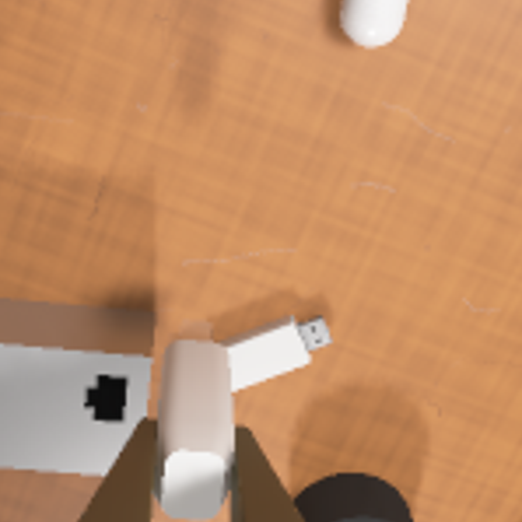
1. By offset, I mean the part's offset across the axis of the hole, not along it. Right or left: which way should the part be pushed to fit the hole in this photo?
It should be pushed to the left.
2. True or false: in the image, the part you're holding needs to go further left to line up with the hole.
True
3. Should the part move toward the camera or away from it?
away
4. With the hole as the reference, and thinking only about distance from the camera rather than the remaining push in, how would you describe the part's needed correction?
Further from the camera
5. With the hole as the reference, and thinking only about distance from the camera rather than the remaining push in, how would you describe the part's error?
Closer to the camera than the target
